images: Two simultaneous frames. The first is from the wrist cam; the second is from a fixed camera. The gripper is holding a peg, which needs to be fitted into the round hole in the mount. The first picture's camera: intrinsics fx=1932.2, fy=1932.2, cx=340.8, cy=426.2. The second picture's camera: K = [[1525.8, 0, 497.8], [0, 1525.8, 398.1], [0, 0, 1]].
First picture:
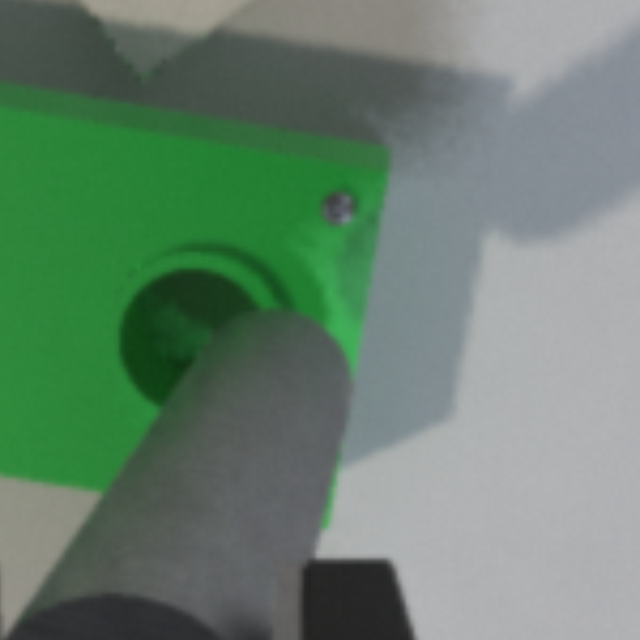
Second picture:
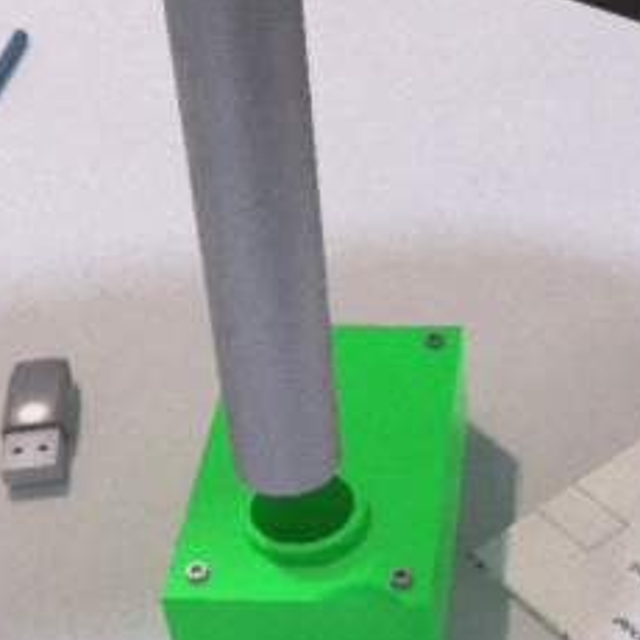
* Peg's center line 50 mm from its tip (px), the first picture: [222, 501]
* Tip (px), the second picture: [287, 458]
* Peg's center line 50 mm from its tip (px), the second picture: [257, 203]
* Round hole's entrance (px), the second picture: [302, 506]
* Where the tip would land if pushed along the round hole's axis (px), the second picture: [302, 551]
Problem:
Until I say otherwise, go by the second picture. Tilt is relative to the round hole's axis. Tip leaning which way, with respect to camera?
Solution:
Toward the camera.
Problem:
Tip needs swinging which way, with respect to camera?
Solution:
Away from the camera.
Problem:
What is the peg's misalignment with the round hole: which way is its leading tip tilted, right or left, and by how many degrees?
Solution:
Left, 2.1 degrees
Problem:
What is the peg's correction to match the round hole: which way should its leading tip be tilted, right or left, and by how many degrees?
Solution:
Right, 2.1 degrees
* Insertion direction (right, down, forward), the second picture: [0.03, 0.75, 0.66]
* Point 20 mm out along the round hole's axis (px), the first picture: [177, 380]
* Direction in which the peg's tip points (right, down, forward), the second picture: [0.00, 0.77, 0.64]
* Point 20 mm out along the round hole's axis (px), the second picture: [289, 425]
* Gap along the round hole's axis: 2.28 cm
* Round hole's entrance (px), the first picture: [194, 343]
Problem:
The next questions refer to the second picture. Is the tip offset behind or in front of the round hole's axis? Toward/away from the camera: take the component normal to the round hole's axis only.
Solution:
In front
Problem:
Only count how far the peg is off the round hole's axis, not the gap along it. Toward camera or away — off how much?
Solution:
11.2 mm toward the camera.
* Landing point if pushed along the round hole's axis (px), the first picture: [284, 344]
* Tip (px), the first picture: [273, 387]
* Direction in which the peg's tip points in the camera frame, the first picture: [0.06, -0.22, 0.97]
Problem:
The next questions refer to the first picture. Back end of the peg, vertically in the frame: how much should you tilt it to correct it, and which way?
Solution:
1.9°, down
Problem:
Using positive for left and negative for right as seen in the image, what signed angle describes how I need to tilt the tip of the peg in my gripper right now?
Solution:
1.8°
